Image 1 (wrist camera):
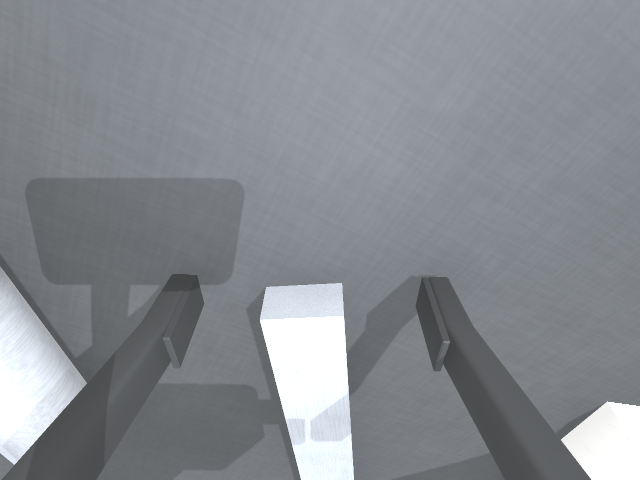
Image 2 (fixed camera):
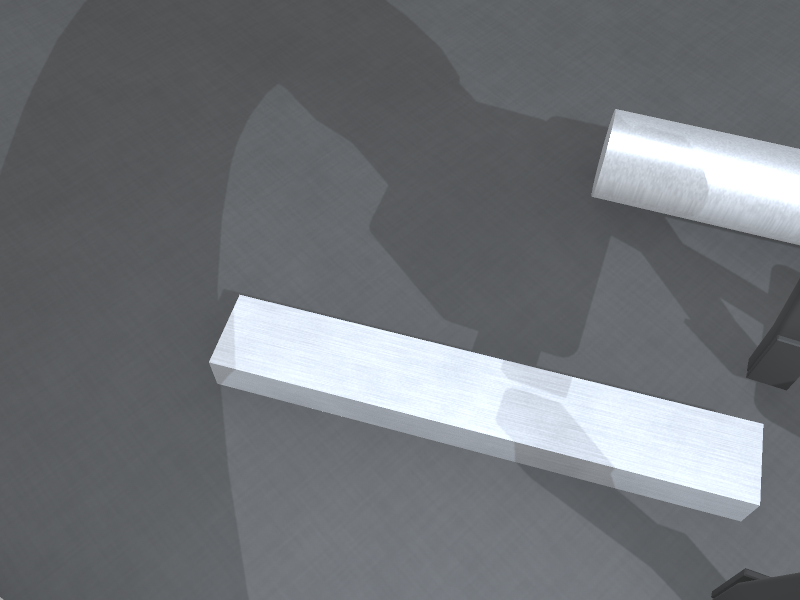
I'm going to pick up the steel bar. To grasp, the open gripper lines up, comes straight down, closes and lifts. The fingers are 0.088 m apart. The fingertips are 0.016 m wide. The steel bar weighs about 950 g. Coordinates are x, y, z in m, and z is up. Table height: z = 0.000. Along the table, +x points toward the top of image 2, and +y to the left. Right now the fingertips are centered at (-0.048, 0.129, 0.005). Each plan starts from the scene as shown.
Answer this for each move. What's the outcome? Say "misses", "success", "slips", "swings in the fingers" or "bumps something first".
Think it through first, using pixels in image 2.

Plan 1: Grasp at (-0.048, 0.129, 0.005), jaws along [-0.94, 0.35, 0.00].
Open fingertips: (735, 599) and (766, 384)
Their height above the table: 0.005 m
Way in: clear.
The fingers overlap it by 0.013 m from their tips.
Width at the pads: 0.032 m
Once gripped, the pads press on it head-on.
Weight: about 950 g
Center of mass: (479, 402), 0.102 m horizontally from the middle of where it's gripped
That's more twist than the pads can resist.
Answer: swings in the fingers

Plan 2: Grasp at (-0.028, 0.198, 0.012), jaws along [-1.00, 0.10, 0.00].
Open fingertips: (563, 543) and (561, 326)
Their height above the table: 0.012 m
Way in: clear.
The fingers overlap it by 0.006 m from their tips.
Width at the pads: 0.035 m
Once gripped, the pads press on it about 10° from head-on.
Weight: about 950 g
Center of mass: (479, 402), 0.032 m horizontally from the middle of where it's gripped
That's more twist than the pads can resist.
Answer: swings in the fingers

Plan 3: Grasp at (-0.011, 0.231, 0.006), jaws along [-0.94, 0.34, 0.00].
Open fingertips: (437, 494) and (502, 303)
Their height above the table: 0.006 m
Way in: clear.
The fingers overlap it by 0.012 m from their tips.
Width at the pads: 0.032 m
Once gripped, the pads press on it head-on.
Weight: about 950 g
Center of mass: (479, 402), 0.004 m horizontally from the middle of where it's gripped
The pads can hold that.
Answer: success

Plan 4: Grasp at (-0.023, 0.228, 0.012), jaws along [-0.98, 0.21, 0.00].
Open fingertips: (463, 527) and (500, 318)
Their height above the table: 0.012 m
Way in: clear.
The fingers overlap it by 0.007 m from their tips.
Width at the pads: 0.032 m
Once gripped, the pads press on it head-on.
Weight: about 950 g
Center of mass: (479, 402), 0.003 m horizontally from the middle of where it's gripped
The pads can hold that.
Answer: success
